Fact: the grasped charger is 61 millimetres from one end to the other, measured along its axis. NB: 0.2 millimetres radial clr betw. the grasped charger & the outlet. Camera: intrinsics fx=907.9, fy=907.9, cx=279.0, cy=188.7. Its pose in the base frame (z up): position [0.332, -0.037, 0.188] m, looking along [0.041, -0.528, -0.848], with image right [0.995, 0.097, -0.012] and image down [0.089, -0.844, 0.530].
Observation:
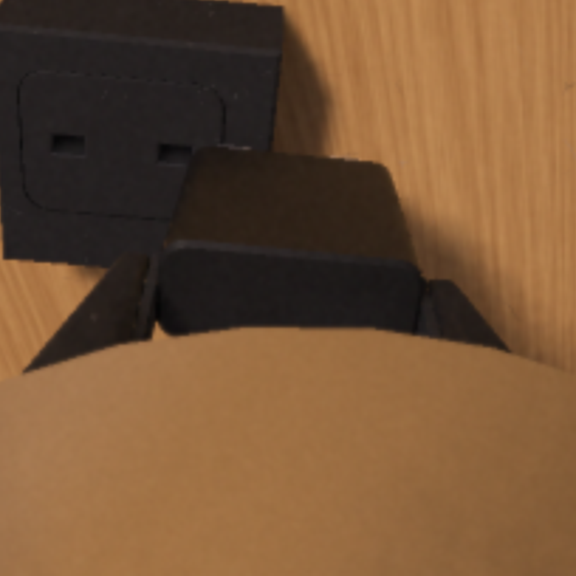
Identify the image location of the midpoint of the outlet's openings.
[121, 150]
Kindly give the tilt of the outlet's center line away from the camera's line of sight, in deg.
31°
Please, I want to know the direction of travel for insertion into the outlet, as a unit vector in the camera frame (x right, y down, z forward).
[0.01, -0.53, 0.85]
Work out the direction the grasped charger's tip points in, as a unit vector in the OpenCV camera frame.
[0.01, -0.35, 0.94]
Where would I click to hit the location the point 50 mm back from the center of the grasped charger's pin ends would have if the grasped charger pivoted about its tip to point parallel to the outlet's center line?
[287, 322]
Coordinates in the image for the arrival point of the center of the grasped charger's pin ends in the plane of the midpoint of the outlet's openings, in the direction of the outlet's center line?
[288, 148]
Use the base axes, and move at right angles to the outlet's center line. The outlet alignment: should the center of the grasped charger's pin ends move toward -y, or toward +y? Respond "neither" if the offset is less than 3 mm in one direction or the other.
-y
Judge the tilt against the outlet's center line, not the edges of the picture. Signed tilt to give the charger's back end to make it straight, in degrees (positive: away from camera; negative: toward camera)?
+11°
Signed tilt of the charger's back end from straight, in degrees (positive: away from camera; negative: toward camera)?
-11°
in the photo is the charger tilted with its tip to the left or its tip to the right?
right
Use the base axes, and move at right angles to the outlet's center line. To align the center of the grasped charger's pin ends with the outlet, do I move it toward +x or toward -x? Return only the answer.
-x
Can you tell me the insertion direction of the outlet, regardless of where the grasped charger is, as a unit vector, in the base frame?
[0.00, 0.00, -1.00]
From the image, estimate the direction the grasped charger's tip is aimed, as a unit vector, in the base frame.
[0.02, -0.19, -0.98]
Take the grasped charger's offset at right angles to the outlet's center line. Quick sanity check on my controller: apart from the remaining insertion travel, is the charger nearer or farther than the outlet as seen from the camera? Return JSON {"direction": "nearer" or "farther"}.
{"direction": "nearer"}
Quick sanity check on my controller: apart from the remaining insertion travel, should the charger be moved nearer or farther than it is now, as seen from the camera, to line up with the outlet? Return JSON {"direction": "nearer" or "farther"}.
{"direction": "farther"}
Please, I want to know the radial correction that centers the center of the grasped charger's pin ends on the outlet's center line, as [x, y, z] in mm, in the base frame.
[-34.3, -4.1, 0.0]
